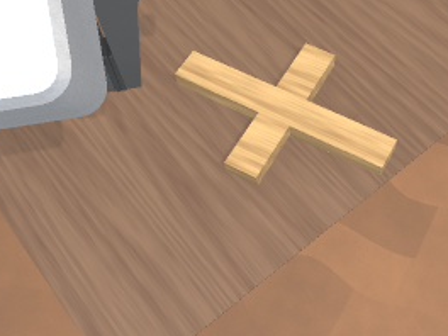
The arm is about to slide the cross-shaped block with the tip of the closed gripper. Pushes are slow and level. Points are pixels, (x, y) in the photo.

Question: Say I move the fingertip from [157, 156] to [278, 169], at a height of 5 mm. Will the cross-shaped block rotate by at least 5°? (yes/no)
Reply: yes
